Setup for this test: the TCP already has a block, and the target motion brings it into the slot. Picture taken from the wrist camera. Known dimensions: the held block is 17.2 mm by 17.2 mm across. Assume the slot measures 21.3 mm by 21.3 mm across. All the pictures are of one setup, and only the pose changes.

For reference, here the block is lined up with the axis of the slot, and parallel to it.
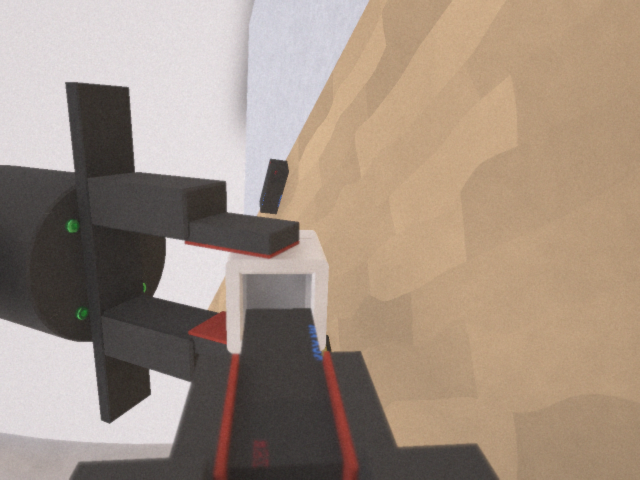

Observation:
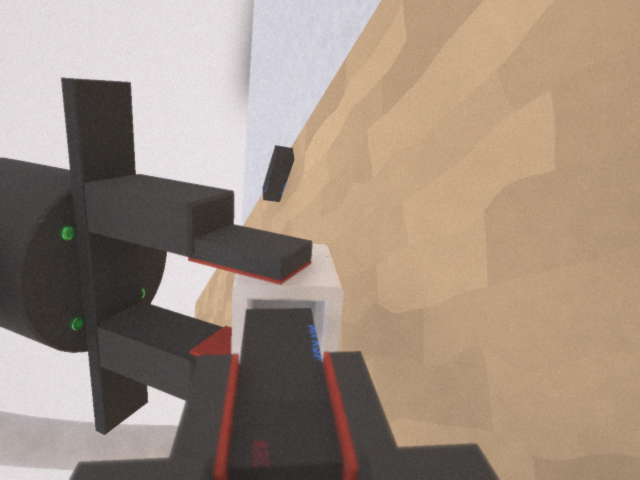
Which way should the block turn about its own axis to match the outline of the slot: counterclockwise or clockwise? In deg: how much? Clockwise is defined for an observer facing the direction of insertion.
Clockwise, 1.8°

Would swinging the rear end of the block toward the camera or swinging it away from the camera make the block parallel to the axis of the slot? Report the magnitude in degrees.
Away, 3.1°

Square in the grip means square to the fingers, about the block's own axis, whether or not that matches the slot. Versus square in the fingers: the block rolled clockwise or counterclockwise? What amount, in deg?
0.0°

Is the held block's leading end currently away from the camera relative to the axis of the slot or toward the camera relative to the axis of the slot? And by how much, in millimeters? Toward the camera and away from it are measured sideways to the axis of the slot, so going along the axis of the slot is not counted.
Toward, 4.4 mm

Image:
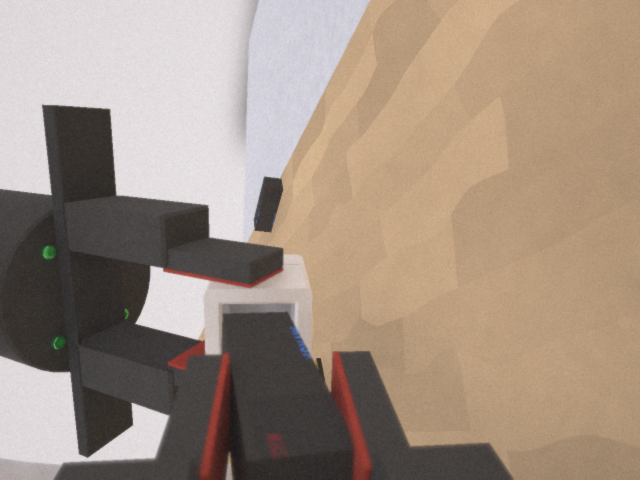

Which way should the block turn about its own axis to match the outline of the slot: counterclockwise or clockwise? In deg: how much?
Counterclockwise, 2.7°

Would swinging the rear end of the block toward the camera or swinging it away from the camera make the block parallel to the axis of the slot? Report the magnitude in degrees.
Away, 1.0°

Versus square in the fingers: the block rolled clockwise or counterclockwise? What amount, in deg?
Clockwise, 2.6°

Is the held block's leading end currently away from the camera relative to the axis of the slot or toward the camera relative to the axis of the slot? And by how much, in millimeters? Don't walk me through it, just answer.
Toward, 5.0 mm

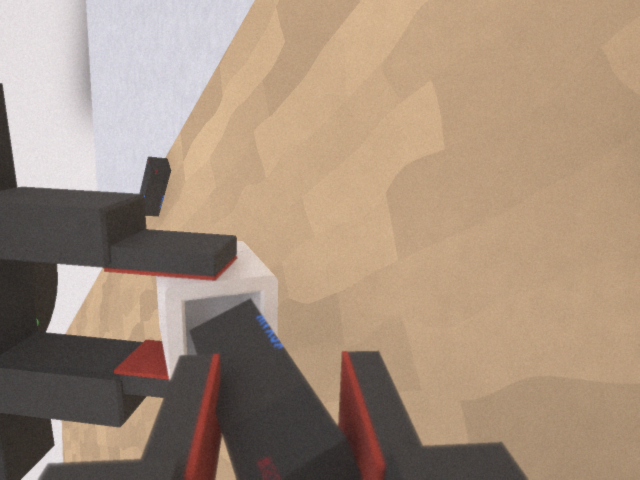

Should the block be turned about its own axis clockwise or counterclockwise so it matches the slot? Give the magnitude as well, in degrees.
Clockwise, 22.8°

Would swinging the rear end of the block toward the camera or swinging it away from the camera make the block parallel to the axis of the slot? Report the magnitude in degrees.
0.0°

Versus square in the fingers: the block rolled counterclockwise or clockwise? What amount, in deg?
Counterclockwise, 22.7°

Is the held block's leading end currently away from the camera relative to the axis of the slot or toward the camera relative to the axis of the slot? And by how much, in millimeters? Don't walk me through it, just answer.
Toward, 2.6 mm

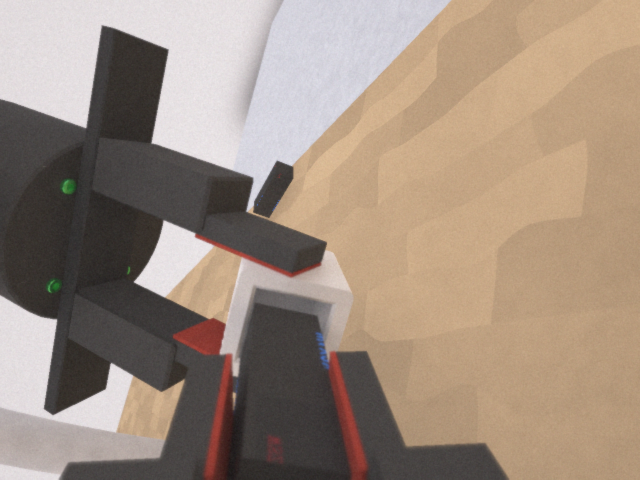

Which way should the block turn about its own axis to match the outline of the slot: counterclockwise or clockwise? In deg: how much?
0.0°

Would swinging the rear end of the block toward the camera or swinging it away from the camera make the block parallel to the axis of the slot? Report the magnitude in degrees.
Toward, 0.1°

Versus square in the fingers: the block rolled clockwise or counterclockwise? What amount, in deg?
Clockwise, 13.6°

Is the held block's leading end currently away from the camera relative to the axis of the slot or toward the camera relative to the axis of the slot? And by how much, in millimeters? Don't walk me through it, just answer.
Away, 0.5 mm

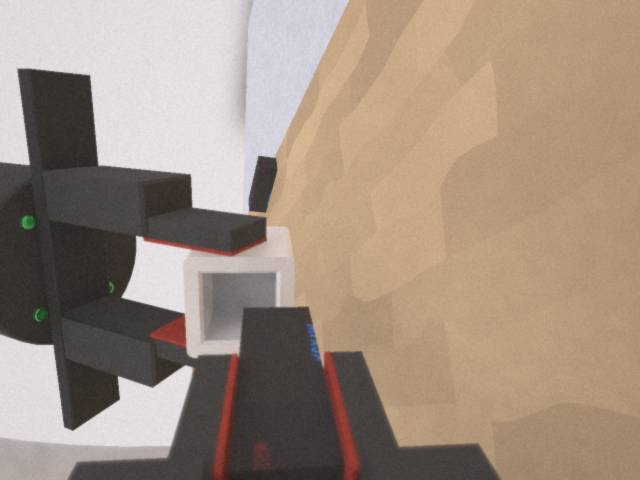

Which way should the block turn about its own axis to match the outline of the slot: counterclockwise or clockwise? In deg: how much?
0.0°

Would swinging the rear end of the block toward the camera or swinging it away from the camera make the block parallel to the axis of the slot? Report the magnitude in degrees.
Toward, 0.8°

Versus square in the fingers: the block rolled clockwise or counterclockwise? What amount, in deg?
0.0°

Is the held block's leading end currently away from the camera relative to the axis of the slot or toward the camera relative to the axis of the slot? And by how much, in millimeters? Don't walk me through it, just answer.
Away, 2.1 mm

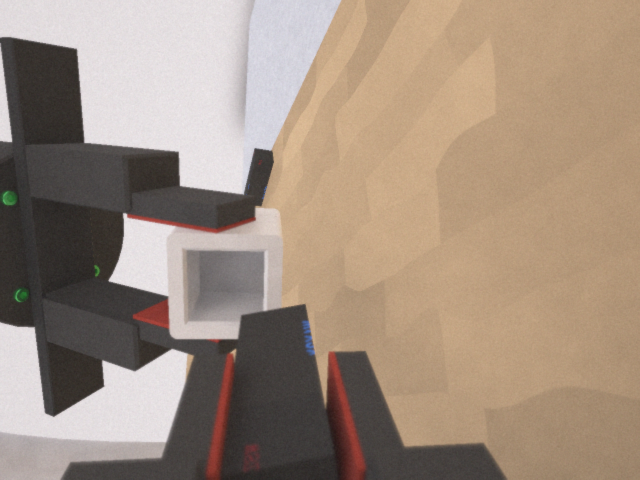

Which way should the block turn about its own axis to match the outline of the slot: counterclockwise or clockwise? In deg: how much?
Clockwise, 11.1°

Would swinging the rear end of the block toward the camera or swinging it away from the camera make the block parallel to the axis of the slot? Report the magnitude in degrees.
Away, 0.2°

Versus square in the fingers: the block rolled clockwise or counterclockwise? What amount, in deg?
Counterclockwise, 10.1°

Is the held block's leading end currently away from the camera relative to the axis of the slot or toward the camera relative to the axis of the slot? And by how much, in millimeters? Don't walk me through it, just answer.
Away, 9.4 mm

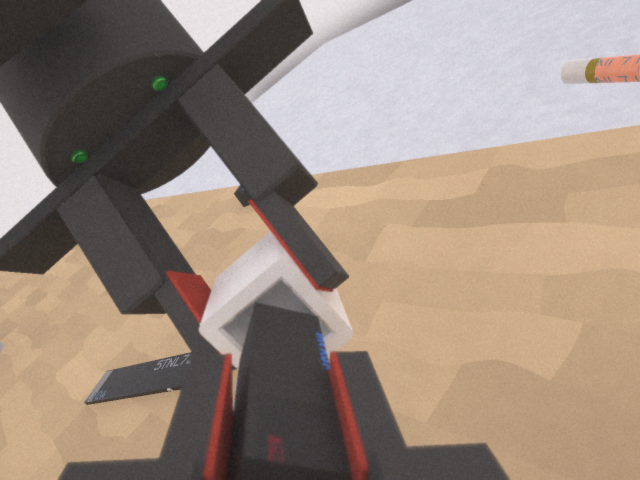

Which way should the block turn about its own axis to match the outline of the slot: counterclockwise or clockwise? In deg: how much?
Clockwise, 33.9°

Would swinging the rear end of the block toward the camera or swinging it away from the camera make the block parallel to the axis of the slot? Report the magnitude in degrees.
0.0°

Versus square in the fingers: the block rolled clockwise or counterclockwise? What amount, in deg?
Clockwise, 14.4°

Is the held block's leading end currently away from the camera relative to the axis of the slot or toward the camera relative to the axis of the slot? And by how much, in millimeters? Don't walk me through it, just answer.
Away, 0.2 mm
